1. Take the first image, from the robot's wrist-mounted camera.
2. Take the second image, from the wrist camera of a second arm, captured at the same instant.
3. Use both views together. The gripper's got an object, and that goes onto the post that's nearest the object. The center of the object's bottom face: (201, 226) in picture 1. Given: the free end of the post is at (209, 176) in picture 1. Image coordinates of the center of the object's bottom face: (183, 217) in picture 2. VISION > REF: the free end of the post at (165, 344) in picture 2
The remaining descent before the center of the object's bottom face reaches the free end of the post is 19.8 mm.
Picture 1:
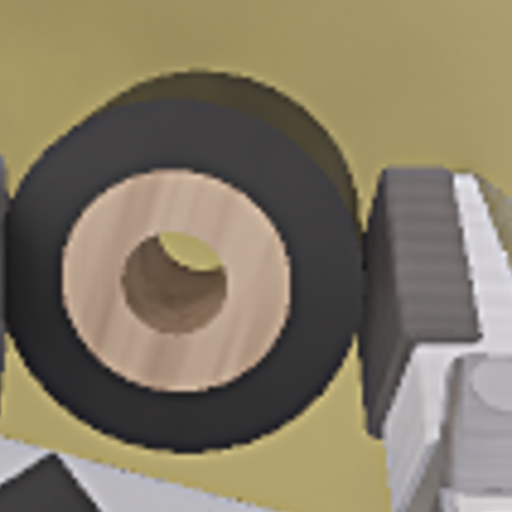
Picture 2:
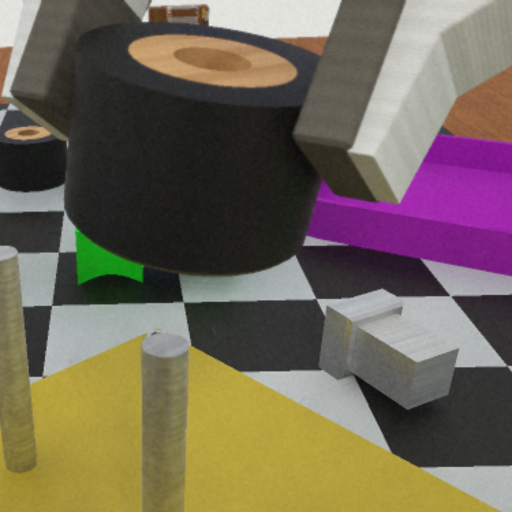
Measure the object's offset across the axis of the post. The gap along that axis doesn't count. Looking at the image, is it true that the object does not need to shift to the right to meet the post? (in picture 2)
Yes

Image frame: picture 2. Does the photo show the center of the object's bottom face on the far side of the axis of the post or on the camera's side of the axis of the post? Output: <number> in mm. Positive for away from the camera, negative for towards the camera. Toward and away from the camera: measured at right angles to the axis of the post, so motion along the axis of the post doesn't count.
0.2

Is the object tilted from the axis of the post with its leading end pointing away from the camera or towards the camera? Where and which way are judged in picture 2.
away
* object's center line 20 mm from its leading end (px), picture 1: (175, 281)
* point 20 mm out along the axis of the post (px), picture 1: (219, 214)
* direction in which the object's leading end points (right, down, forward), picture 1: [0.20, -0.28, 0.94]
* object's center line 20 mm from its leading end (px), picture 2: (211, 66)
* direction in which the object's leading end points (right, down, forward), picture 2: [-0.10, 0.80, 0.60]
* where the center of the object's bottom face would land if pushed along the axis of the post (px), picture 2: (180, 344)
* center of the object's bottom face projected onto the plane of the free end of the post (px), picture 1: (194, 187)
